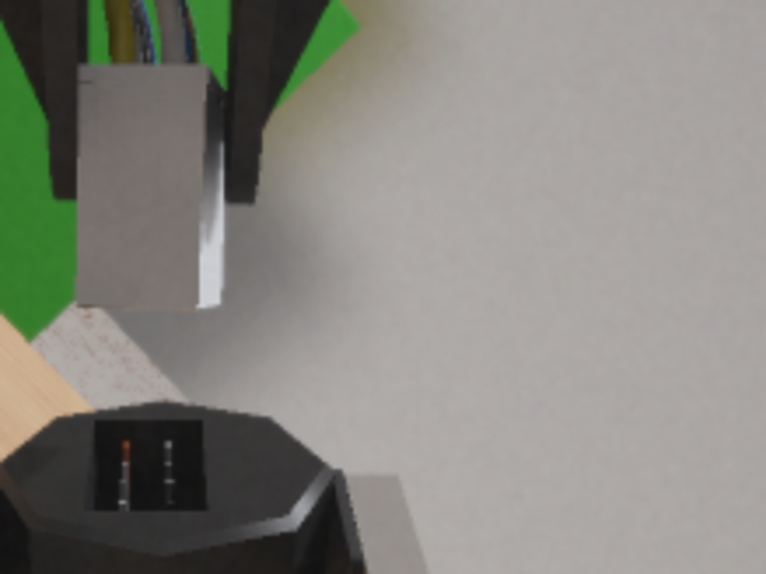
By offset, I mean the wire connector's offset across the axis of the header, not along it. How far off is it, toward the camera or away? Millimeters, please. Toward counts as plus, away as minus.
-4 mm
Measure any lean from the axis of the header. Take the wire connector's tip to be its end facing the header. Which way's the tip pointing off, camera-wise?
Toward the camera.
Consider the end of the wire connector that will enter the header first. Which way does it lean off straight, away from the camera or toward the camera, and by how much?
Toward the camera, 16.8°
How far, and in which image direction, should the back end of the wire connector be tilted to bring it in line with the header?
1.6° to the left
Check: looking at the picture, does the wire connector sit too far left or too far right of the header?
Too far right
